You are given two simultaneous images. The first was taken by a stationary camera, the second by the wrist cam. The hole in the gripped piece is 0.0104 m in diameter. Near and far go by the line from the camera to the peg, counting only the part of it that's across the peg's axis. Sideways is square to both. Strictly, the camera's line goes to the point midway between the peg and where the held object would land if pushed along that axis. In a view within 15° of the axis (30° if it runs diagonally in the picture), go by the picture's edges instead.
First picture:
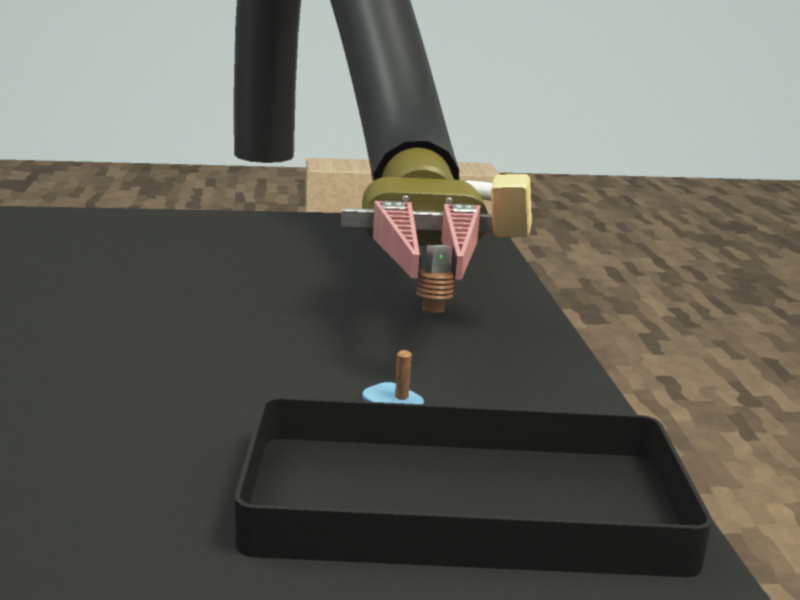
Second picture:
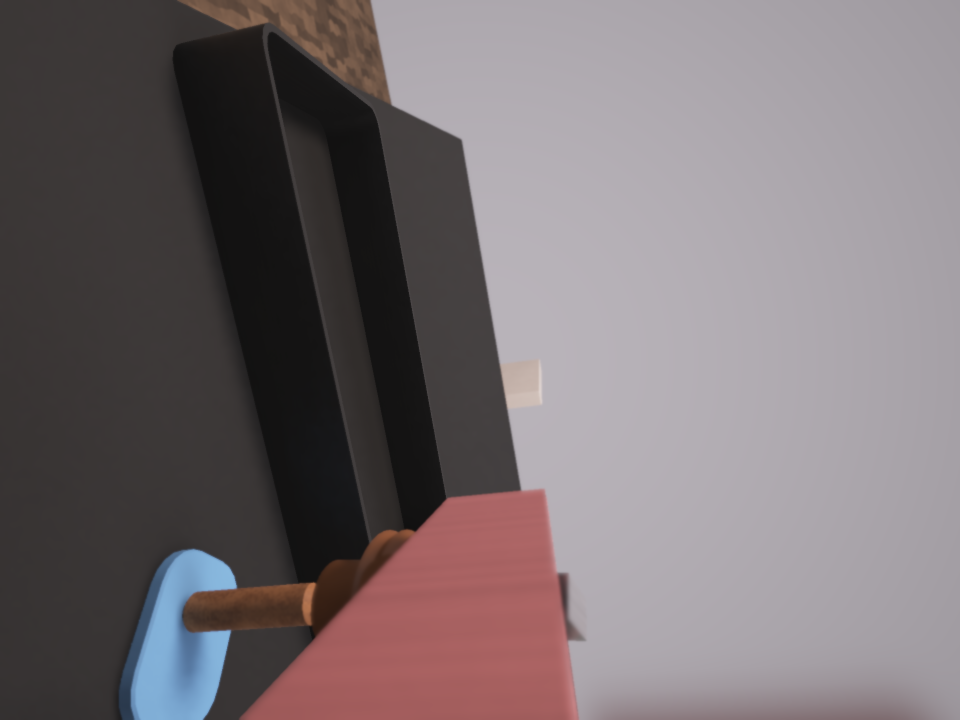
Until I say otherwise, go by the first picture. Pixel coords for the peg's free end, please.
(404, 352)

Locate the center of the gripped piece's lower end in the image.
(433, 310)

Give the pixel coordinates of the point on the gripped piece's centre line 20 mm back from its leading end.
(435, 282)

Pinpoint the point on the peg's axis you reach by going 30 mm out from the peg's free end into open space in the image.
(407, 311)

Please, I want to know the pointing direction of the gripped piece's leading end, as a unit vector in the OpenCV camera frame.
[-0.07, 0.98, 0.21]

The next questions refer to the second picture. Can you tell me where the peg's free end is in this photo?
(316, 603)

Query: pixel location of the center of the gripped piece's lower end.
(334, 602)

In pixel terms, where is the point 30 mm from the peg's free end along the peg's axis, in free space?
(435, 595)

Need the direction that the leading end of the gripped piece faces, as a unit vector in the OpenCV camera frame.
[-0.94, 0.12, 0.31]

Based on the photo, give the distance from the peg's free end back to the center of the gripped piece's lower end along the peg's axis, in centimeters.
1.99

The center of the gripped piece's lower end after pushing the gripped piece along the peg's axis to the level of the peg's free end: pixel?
(235, 609)

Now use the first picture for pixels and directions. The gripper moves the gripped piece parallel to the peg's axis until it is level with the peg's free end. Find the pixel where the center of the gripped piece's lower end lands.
(431, 336)

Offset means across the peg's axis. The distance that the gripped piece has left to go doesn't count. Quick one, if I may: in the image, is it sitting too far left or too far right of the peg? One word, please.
right

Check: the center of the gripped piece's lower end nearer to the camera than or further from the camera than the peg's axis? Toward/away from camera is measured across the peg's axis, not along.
Further

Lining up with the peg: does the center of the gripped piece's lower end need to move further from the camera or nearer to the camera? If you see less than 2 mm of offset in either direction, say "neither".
Nearer

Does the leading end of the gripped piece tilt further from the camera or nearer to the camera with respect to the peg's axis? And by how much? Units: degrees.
10° nearer

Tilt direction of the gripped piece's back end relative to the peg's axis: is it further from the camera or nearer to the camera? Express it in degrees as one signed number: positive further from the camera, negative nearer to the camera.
10

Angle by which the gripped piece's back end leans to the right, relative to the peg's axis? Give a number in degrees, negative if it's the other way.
1

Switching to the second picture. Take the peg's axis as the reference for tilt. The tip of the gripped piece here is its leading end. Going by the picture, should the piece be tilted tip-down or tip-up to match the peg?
tip-down

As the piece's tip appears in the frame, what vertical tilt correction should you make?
Tip tilted down
